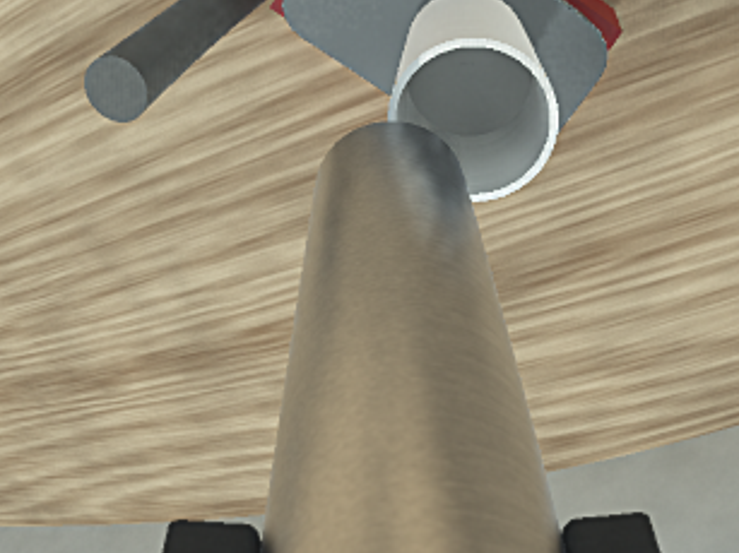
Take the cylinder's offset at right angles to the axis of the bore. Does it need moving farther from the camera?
No.
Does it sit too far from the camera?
Yes.
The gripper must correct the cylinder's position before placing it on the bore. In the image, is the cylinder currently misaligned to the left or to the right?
To the left
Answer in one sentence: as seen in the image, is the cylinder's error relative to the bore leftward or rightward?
Its error is leftward.
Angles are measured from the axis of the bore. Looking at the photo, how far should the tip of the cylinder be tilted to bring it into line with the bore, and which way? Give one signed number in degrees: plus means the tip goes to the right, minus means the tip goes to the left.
6°
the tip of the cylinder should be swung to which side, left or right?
right
